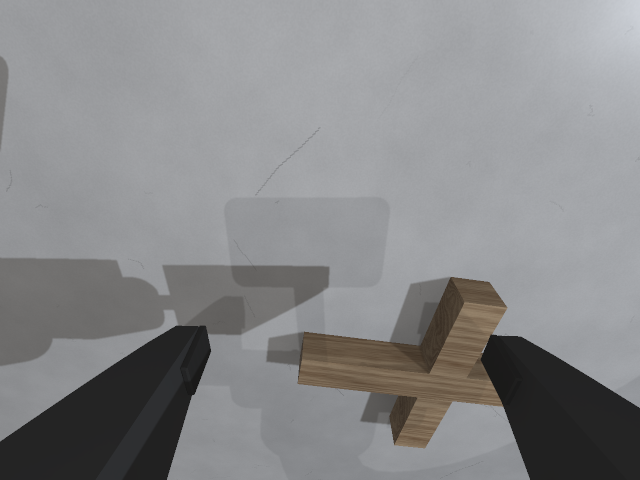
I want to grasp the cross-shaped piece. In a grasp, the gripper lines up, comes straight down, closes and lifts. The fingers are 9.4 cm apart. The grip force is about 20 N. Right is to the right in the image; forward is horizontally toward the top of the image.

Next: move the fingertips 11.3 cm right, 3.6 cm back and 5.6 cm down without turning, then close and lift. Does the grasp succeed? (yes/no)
no
